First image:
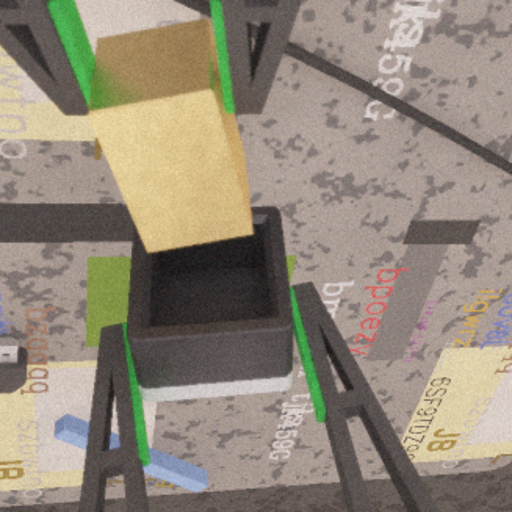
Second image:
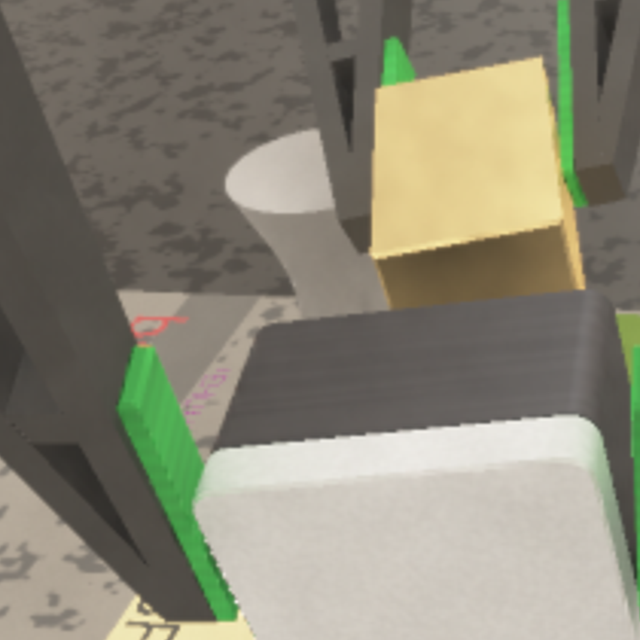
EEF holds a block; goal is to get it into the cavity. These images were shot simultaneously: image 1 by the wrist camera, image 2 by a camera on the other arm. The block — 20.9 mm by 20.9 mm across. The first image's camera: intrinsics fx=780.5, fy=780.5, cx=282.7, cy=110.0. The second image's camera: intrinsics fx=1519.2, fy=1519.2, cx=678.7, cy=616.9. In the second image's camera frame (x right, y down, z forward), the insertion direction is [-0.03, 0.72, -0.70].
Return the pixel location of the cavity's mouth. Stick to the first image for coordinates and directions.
(208, 267)
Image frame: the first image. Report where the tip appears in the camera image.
(199, 204)
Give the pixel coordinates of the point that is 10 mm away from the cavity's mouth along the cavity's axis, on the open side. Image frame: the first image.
(206, 238)
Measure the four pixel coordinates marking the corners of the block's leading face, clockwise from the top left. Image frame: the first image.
(152, 177), (244, 160), (251, 233), (150, 251)
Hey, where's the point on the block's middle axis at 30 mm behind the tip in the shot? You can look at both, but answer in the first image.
(162, 96)
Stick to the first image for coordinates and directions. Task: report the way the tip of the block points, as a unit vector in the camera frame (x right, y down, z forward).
[0.15, 0.72, 0.68]
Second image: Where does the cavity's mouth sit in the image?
(471, 448)
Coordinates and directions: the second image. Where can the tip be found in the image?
(488, 318)
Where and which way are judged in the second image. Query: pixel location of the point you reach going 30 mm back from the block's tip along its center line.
(480, 179)
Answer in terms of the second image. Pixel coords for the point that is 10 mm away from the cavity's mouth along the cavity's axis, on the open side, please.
(483, 388)
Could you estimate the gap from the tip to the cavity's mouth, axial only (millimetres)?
21.8 mm
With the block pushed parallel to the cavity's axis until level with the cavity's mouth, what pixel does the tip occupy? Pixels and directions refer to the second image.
(463, 442)
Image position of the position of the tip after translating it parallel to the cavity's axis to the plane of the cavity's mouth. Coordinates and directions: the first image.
(206, 270)
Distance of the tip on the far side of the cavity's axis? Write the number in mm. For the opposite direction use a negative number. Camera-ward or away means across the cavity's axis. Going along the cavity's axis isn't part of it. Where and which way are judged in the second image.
-0.6
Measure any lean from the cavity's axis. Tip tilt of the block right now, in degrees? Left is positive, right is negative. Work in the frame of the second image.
-8.6°
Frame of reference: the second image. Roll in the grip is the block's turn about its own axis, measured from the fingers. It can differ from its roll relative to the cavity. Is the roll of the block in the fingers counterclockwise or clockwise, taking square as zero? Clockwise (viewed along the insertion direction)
counterclockwise
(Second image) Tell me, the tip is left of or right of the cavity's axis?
left
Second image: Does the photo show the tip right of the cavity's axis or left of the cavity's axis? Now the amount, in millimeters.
left, 0.9 mm
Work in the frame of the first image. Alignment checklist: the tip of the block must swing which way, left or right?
left
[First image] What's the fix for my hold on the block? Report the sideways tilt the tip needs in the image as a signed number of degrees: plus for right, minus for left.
-8.7°
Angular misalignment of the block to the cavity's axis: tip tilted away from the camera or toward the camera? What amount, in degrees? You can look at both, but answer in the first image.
away, 1.1°
